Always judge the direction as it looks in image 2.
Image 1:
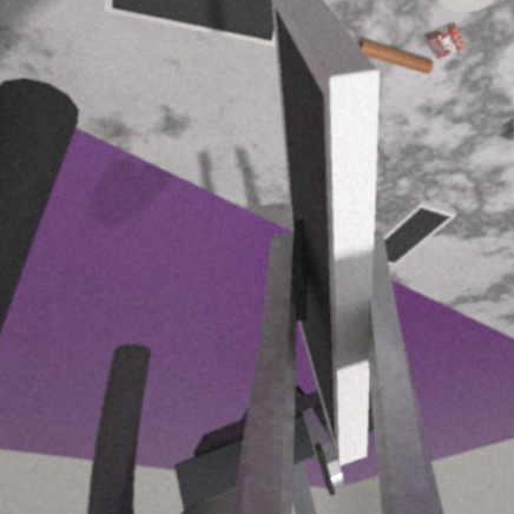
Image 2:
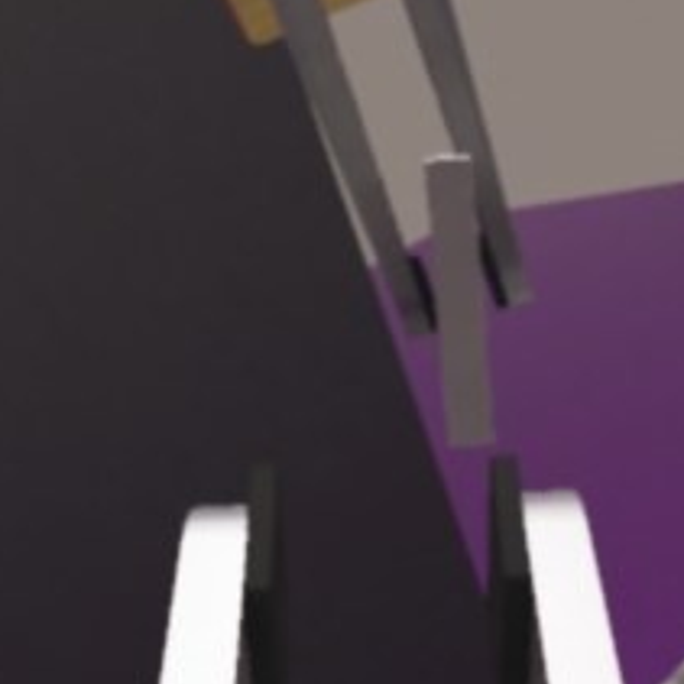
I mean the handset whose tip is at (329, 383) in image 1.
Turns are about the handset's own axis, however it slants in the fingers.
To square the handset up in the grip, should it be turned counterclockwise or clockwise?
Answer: Counterclockwise
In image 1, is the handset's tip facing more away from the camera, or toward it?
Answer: Away
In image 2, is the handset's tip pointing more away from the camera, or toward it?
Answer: Toward
